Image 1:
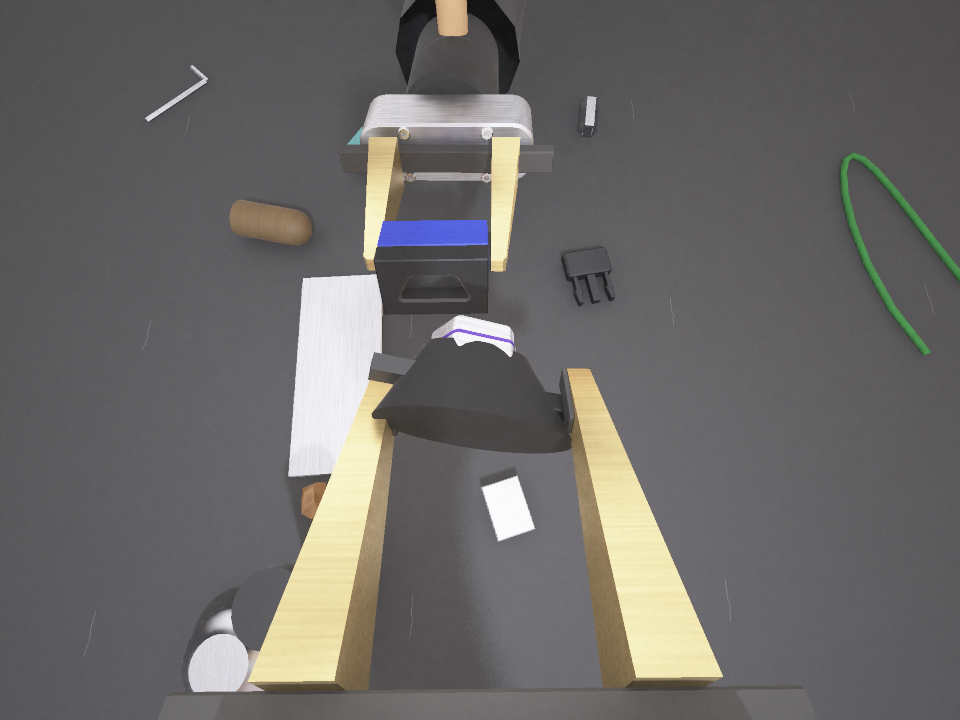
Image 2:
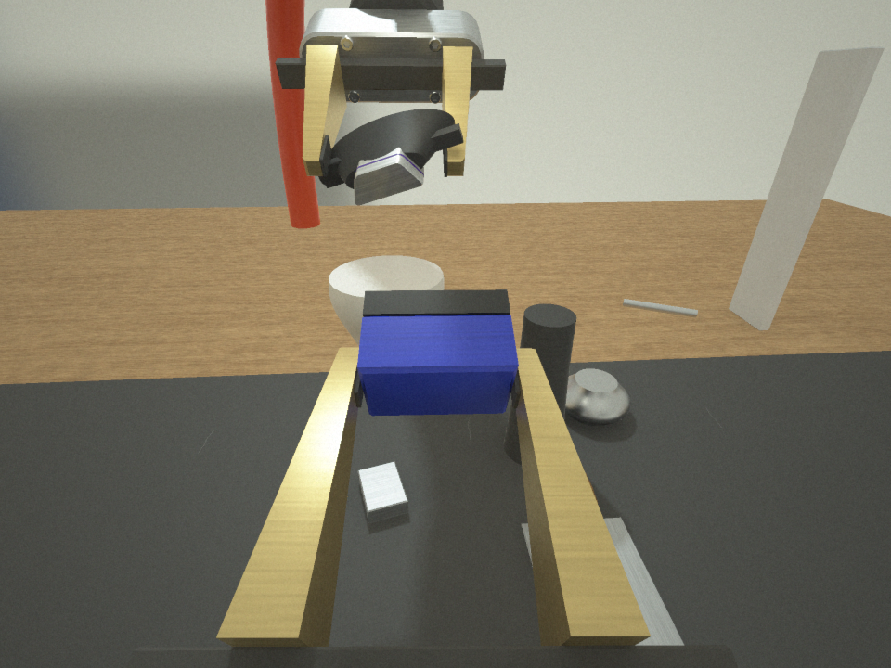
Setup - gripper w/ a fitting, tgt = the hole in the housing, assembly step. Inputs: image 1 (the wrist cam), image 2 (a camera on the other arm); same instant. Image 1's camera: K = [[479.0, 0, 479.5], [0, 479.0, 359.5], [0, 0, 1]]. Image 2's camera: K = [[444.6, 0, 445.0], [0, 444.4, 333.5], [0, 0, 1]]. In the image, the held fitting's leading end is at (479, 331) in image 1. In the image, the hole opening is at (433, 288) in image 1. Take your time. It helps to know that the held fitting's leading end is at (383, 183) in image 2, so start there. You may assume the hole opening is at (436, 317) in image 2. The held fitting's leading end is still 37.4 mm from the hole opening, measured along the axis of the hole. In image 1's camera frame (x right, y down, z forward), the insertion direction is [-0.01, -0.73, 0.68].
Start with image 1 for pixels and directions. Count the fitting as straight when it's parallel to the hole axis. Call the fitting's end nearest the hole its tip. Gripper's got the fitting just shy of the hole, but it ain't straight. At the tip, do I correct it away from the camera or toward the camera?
Away

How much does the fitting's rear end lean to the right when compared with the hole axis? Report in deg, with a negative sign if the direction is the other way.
-1

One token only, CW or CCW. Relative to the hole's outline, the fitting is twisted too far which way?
CW

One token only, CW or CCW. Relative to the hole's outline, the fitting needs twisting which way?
CCW

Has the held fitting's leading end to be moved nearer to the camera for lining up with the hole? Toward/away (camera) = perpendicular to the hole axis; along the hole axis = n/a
no

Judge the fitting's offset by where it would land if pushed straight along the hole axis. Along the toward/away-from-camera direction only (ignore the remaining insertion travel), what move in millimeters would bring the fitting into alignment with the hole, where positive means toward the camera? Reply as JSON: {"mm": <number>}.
{"mm": -17.4}

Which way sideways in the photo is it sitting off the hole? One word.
right

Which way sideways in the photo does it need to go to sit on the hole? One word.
left
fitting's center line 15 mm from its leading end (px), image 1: (478, 381)
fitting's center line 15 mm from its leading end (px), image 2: (387, 159)
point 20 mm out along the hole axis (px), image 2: (435, 265)
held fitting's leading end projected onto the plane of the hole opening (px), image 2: (374, 276)
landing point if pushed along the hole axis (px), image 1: (478, 246)

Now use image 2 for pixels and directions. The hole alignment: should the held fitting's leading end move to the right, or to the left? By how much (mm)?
right, 15.9 mm

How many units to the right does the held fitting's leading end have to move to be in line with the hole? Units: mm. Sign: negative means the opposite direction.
15.9
